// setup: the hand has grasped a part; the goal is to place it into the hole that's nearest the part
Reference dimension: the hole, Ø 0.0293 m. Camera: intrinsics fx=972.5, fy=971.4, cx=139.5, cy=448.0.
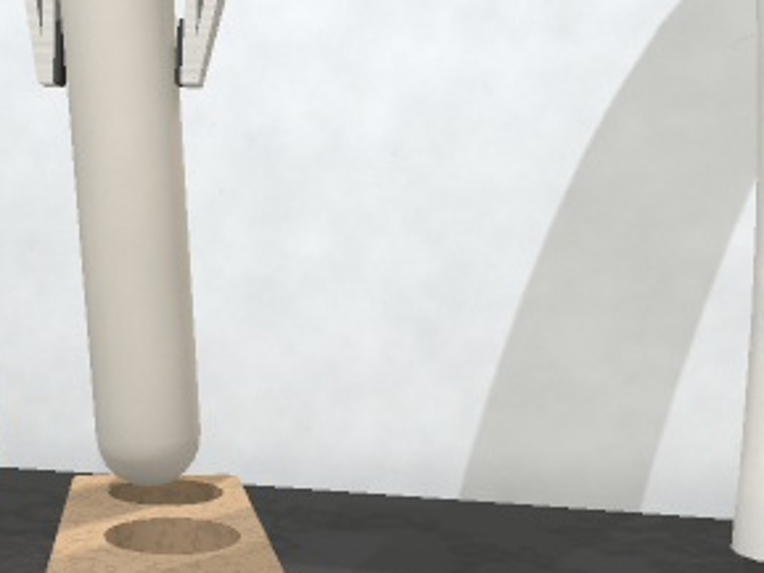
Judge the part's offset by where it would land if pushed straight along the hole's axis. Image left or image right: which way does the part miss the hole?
Image left

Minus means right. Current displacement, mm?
3.6 mm

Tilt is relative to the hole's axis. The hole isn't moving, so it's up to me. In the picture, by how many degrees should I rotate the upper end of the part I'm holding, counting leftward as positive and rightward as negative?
-4°

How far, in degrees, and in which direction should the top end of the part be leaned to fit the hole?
4° to the right
